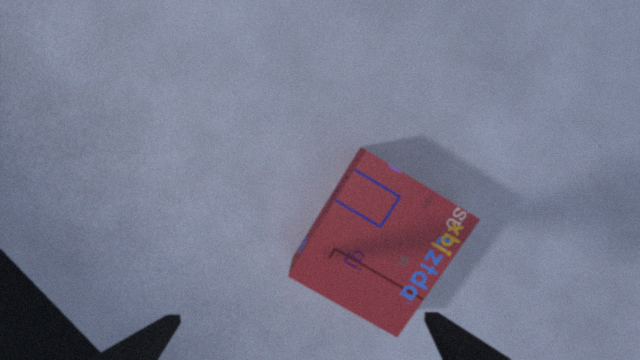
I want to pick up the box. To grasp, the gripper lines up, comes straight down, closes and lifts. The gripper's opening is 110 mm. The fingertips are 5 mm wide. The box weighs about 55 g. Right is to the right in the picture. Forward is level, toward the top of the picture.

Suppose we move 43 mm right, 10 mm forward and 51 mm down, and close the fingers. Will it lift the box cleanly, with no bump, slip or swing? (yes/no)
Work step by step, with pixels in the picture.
Open fingertips: (286, 253) and (470, 251)
Their height above the table: 33 mm
Way in: clear.
Between the pads: nothing. They close 2 mm short of it.
Answer: no

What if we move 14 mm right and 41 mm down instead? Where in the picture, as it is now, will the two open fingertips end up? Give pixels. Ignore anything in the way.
(234, 277) and (426, 275)
